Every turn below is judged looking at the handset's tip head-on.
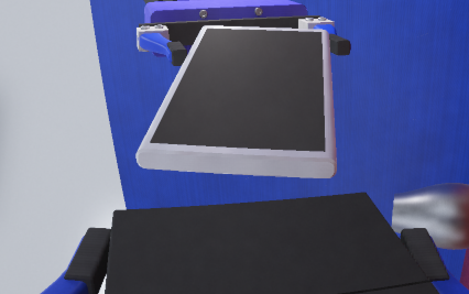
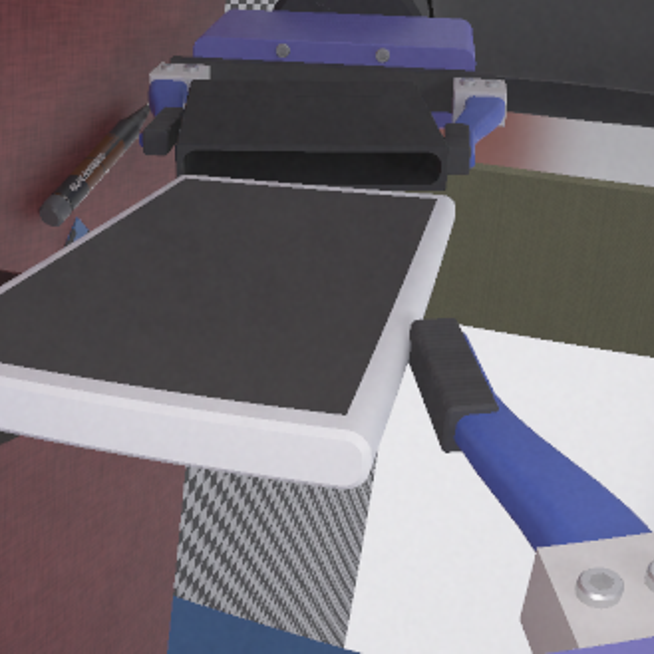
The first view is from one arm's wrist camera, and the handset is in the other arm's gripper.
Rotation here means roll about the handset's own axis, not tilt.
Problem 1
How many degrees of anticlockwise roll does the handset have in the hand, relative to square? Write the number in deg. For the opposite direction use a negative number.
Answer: +2
